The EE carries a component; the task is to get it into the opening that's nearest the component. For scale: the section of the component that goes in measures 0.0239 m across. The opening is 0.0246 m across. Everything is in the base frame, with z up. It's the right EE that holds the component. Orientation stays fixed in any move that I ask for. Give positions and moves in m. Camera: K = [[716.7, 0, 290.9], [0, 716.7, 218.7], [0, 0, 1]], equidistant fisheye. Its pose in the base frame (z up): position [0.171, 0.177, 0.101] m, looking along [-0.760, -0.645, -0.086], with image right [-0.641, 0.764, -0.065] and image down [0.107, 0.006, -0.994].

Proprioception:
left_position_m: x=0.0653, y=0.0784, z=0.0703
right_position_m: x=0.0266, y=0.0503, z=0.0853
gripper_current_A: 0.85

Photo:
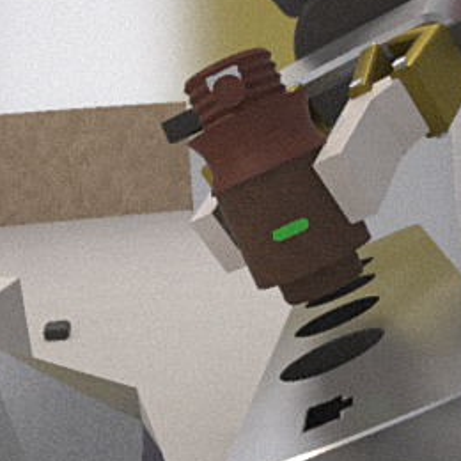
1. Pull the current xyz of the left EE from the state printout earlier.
x=0.0653, y=0.0784, z=0.0703

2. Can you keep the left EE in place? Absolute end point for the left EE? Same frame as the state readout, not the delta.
x=0.0653, y=0.0784, z=0.0703
